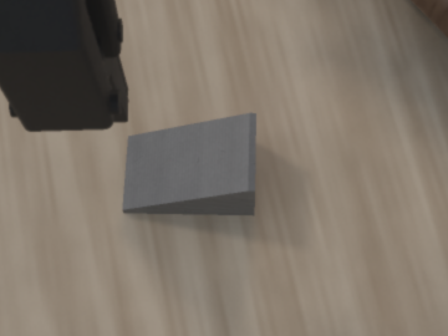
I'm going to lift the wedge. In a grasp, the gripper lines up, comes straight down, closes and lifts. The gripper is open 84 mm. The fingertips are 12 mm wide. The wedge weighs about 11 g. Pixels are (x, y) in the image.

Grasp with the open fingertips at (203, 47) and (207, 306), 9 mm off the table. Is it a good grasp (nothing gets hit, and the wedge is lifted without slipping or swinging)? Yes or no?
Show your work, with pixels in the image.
Way in: clear.
The fingers overlap it by 9 mm from their tips.
Width at the pads: 24 mm
Once gripped, the pads press on it head-on.
Weight: about 11 g
Center of mass: (205, 168), 0 mm horizontally from the middle of where it's gripped
The pads can hold that.
Answer: Yes
